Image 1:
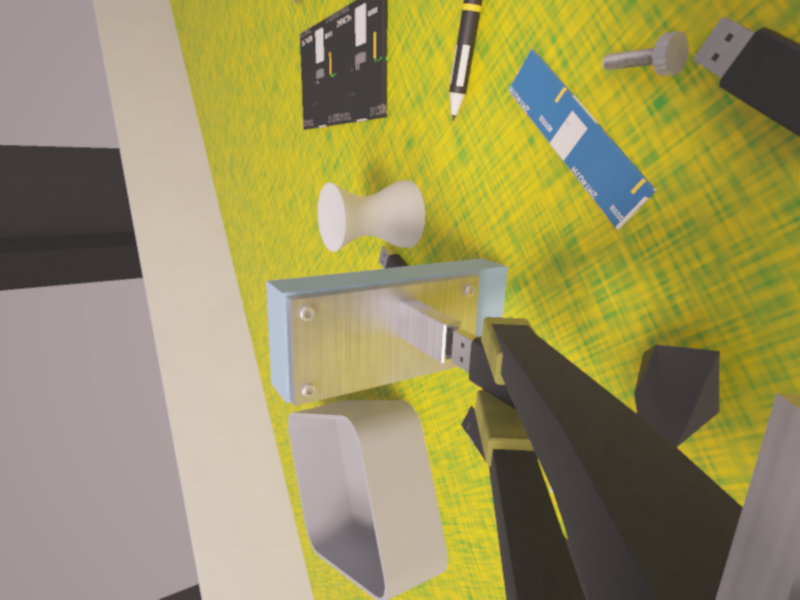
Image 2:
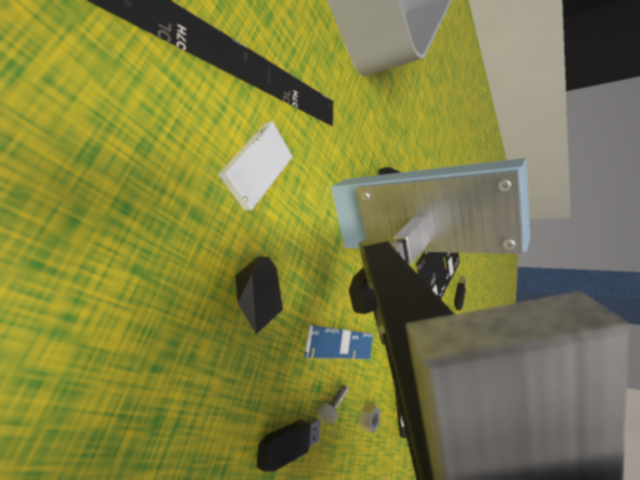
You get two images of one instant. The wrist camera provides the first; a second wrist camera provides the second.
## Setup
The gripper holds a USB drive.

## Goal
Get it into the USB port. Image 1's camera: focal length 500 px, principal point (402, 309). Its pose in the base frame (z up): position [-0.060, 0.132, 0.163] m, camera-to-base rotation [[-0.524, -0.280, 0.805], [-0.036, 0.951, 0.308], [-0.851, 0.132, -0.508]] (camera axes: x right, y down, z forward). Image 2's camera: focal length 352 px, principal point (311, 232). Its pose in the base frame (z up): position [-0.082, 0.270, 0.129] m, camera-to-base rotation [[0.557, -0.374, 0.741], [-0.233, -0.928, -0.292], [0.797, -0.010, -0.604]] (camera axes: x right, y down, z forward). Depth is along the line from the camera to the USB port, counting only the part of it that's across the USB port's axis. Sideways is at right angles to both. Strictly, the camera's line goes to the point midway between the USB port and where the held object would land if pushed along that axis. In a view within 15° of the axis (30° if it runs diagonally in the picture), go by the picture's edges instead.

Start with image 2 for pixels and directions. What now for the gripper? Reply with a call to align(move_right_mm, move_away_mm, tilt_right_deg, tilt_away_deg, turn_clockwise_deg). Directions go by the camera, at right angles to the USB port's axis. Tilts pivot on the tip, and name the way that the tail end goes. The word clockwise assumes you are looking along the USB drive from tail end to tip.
align(0.0, 0.0, 0, 0, 0)

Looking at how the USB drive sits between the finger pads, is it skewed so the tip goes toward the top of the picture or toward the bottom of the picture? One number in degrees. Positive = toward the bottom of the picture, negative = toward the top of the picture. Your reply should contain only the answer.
0.0

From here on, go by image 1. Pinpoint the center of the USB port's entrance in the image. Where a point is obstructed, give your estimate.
(452, 342)

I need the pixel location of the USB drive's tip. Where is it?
(457, 345)

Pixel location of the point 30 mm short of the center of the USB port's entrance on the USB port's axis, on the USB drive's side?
(510, 375)

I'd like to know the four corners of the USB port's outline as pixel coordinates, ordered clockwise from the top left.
(447, 327), (458, 325), (456, 357), (445, 360)

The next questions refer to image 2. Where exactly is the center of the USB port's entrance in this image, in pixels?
(402, 251)

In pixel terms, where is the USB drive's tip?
(400, 253)

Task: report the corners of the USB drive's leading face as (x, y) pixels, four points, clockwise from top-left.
(393, 242), (402, 242), (406, 264), (397, 264)

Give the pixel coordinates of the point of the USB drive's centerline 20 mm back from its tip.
(383, 271)

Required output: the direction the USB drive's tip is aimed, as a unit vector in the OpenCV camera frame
[0.56, -0.37, 0.74]

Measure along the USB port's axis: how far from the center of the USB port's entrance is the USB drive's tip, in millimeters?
2.9 mm

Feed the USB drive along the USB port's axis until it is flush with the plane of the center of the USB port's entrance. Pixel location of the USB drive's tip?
(402, 251)

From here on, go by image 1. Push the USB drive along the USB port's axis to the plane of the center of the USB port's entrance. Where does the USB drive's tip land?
(452, 342)
